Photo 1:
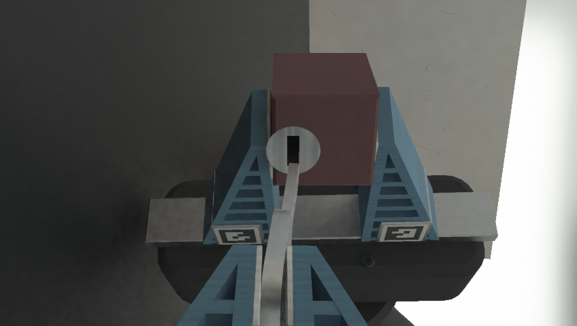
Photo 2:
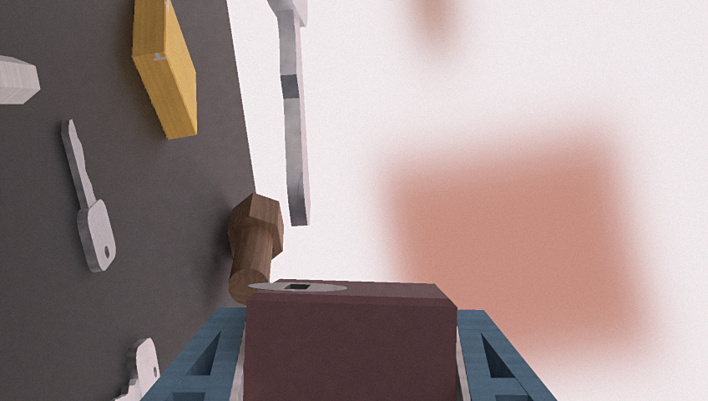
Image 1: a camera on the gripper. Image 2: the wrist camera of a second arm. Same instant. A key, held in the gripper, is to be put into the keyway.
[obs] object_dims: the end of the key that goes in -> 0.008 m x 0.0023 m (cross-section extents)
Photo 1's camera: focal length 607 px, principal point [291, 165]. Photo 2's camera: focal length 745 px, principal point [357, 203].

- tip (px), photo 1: [294, 170]
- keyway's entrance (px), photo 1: [293, 150]
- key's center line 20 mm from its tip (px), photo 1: [287, 219]
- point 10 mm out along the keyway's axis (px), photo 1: [293, 170]
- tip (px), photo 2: [300, 225]
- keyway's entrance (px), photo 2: [297, 286]
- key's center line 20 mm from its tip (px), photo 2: [292, 83]
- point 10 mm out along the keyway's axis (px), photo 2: [300, 216]
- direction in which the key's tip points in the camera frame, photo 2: [0.06, 1.00, -0.01]
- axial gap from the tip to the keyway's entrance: 0.86 cm
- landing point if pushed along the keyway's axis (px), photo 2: [298, 287]
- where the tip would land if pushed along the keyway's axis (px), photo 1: [293, 153]
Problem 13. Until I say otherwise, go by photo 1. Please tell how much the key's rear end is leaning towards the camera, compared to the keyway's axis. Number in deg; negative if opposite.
-1
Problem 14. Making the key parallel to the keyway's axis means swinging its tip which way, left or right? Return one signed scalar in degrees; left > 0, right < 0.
5
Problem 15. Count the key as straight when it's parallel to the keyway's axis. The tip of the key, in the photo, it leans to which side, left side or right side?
right
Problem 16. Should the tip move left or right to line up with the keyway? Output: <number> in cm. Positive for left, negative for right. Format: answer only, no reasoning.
0.02
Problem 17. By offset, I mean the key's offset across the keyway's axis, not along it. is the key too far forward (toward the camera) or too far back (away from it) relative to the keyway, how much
too far back, 0.9 mm
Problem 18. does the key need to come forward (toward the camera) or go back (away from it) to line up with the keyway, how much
forward, 0.9 mm
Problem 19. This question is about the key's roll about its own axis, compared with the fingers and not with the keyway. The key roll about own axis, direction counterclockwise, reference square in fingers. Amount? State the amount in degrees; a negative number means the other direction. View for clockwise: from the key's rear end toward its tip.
0
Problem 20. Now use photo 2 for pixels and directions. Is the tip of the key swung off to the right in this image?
Yes.
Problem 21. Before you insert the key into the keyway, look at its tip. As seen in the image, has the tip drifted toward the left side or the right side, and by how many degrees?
The right side, 5 degrees
